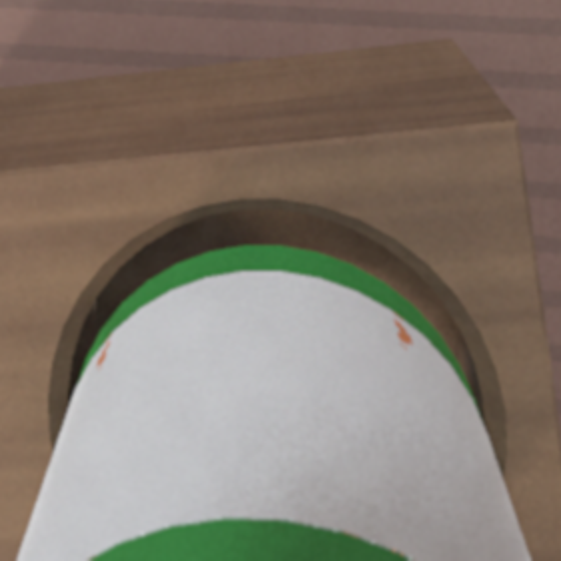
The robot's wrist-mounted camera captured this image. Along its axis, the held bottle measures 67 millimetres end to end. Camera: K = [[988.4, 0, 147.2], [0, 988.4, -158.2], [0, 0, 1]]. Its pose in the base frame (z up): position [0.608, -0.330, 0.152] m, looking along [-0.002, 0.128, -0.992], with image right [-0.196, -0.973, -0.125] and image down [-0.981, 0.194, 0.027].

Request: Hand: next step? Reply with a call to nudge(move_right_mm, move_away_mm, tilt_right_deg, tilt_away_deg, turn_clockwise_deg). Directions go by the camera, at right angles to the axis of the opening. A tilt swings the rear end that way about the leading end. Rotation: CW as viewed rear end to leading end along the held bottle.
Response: nudge(-0.2, 0.2, 0, 0, 0)
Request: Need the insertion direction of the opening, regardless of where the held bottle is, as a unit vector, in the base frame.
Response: [0.00, 0.00, -1.00]
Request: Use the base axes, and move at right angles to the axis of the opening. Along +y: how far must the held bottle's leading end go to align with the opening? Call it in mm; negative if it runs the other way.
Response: 0
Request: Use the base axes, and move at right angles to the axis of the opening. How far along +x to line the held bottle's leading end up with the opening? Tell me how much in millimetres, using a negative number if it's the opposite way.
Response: 0
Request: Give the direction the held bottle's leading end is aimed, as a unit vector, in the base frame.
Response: [0.00, 0.00, -1.00]
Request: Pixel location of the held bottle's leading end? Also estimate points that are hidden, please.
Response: (273, 435)
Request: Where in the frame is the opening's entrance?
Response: (270, 424)
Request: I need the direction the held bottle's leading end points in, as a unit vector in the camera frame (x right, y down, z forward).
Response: [0.13, -0.03, 0.99]
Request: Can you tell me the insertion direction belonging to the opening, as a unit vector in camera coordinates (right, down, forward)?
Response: [0.12, -0.03, 0.99]
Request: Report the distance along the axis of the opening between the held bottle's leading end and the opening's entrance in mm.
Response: 2 mm
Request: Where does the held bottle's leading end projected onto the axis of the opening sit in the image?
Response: (270, 437)
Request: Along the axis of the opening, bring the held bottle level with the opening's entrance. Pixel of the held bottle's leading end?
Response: (273, 422)
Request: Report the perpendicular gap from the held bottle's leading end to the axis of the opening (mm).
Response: 0 mm
